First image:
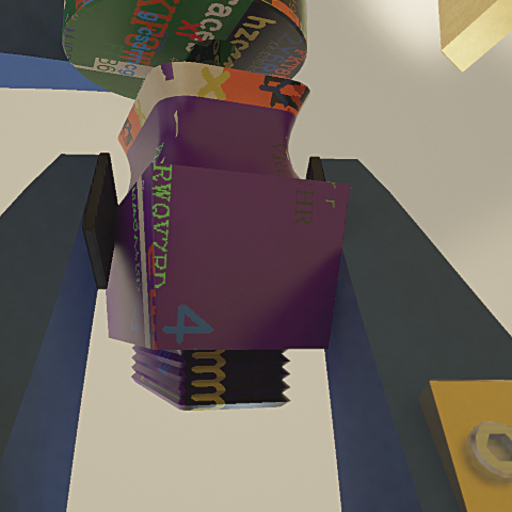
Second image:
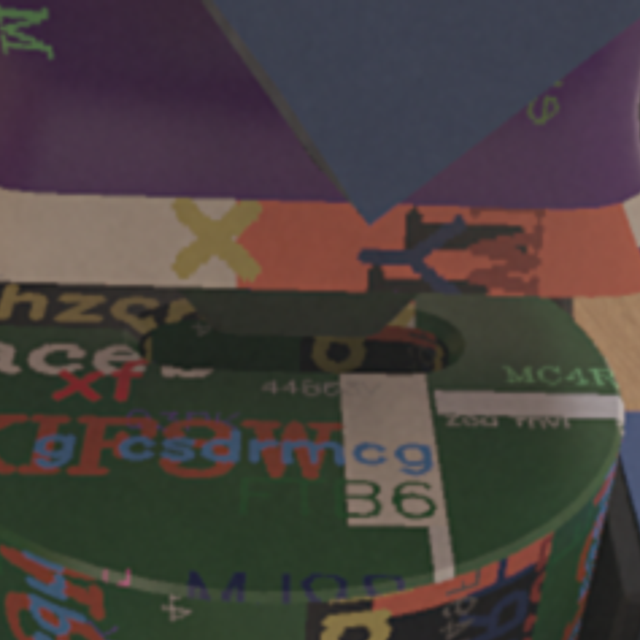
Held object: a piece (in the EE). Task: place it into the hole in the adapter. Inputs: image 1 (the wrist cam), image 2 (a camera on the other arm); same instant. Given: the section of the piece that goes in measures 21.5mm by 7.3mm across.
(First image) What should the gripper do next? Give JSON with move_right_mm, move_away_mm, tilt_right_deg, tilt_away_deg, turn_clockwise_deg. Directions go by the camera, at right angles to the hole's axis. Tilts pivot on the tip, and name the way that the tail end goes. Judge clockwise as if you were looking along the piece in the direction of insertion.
{"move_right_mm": 0.0, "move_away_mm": 0.0, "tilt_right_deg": 0, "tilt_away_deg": 0, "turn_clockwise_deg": 0}
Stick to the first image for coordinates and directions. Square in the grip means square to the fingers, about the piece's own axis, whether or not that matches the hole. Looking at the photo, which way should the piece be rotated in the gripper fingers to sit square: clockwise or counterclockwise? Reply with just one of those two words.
counterclockwise
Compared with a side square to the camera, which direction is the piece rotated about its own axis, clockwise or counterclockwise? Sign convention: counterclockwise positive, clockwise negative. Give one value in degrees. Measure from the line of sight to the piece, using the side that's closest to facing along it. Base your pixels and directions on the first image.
-17
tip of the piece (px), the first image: [203, 74]
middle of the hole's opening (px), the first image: [203, 68]
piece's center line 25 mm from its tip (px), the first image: [201, 193]
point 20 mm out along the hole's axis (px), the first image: [202, 163]
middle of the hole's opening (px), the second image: [295, 337]
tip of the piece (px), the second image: [295, 320]
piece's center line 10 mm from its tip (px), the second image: [300, 178]
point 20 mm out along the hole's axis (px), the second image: [305, 33]
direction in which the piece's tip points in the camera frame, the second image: [-0.04, 0.74, 0.67]
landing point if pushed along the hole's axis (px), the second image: [295, 337]
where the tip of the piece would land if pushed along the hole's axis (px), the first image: [203, 68]
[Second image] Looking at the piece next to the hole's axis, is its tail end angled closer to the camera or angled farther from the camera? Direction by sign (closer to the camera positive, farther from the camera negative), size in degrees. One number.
0
